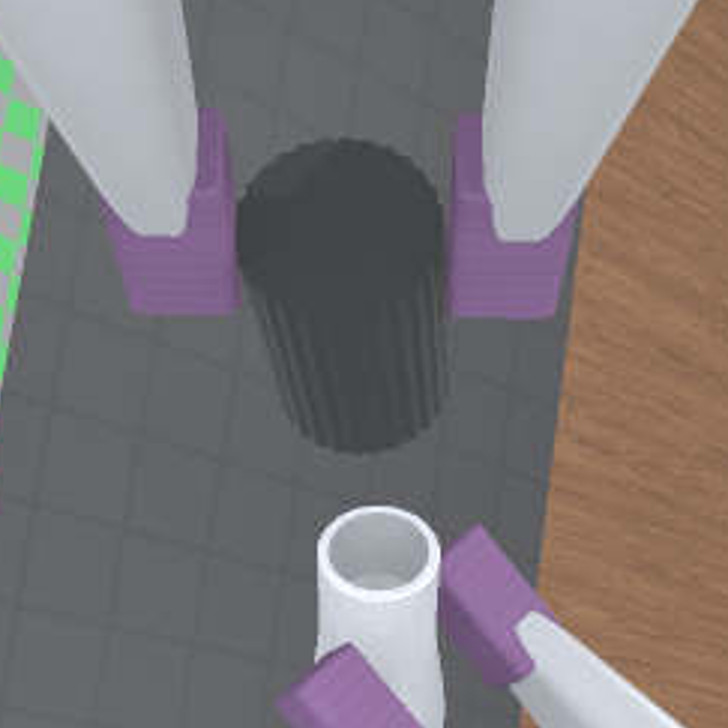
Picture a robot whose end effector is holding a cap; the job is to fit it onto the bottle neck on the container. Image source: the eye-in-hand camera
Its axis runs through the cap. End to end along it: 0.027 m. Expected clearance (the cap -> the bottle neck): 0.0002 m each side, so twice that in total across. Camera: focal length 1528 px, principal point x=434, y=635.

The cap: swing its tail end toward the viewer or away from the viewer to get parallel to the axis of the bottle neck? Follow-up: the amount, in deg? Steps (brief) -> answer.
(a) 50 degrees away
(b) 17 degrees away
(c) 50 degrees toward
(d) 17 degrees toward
If it were straight, the cap would be seen about 46° from end-on
It's seen about 29° from end-on
Its tail end leans 46 - 29 = 17° toward the viewer, so its leading end points away from the viewer
Answer: b
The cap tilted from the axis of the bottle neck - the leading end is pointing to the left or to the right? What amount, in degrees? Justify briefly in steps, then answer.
Leading end at x=363, y=374
20 mm back along its center line: x=344, y=268
If it were straight, that would be at x=363, y=219
The difference has a component of 17.8 px to the left
At about 10.76 px/mm, that's 17.8 / 10.76 = 1.7 mm
Its tail end leans asin(1.7 / 20) = 5° that way, so its leading end points to the right
Answer: Right, 5 degrees
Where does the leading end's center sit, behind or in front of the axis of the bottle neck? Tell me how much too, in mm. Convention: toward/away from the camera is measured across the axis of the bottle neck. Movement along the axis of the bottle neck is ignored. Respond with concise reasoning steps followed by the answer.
Leading end at x=363, y=374, bottle neck at x=378, y=550
Gap along the axis ≈ 28.5 mm
Pushed straight on, it lands at x=363, y=547
Its miss has a component of 3.4 px away from the viewer
Scale that way ≈ 6.48 px/mm
Offset = 3.4 / 6.48 = 0.5 mm
Answer: Behind, 0.5 mm
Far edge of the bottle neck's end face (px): x=378, y=504
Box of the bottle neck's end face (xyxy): [317, 504, 440, 599]
